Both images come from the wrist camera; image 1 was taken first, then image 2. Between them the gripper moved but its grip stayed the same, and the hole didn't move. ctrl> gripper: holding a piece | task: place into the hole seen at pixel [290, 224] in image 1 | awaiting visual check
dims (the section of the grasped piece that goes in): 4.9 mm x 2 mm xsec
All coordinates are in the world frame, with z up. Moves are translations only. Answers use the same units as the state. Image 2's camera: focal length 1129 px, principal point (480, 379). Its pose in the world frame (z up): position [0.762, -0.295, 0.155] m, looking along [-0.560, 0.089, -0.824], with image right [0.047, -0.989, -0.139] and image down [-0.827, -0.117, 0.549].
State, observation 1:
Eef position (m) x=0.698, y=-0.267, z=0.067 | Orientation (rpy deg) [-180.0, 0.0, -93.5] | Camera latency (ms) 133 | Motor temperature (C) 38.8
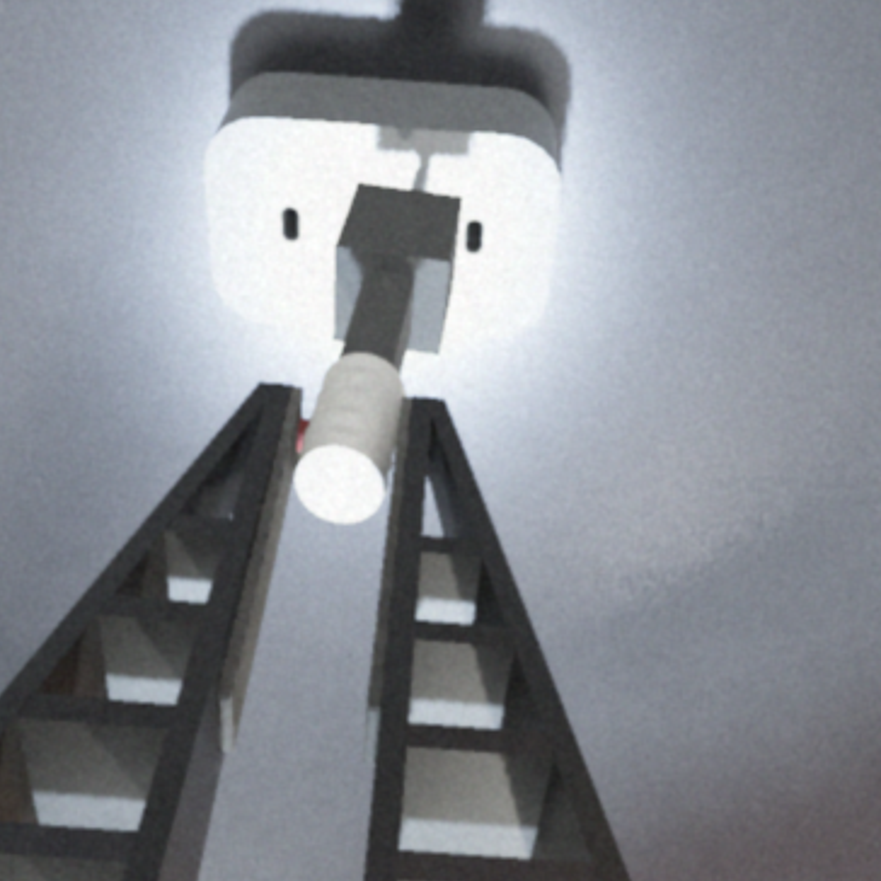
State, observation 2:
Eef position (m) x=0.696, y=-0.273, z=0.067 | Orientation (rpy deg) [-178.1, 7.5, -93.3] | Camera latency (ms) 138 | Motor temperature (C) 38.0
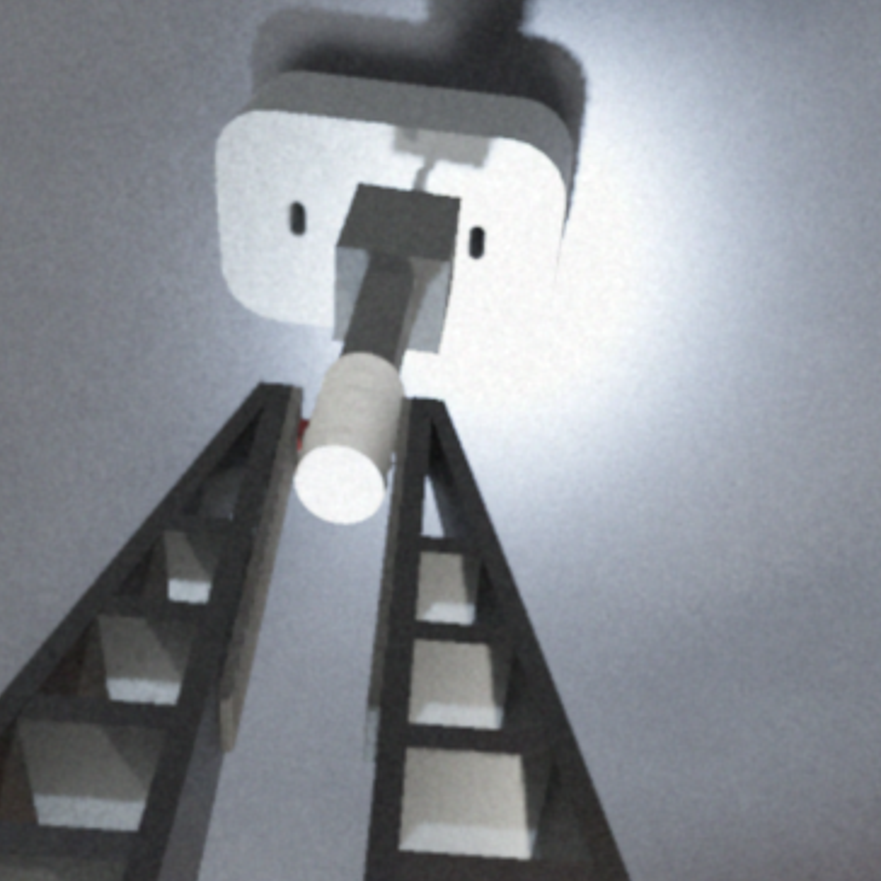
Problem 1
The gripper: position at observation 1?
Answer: x=0.698, y=-0.267, z=0.067
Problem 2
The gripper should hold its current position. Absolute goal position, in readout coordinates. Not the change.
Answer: x=0.696, y=-0.273, z=0.067
